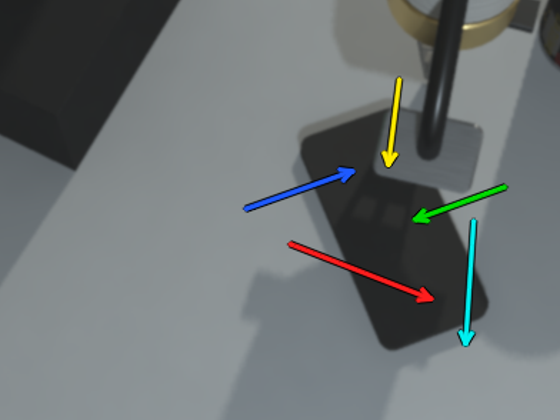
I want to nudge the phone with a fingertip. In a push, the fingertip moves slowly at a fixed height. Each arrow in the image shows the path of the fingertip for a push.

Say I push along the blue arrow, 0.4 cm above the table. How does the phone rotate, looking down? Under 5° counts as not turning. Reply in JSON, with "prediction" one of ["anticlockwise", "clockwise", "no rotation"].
{"prediction": "clockwise"}

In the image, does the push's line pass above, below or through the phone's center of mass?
Above it

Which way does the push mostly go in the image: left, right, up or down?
right
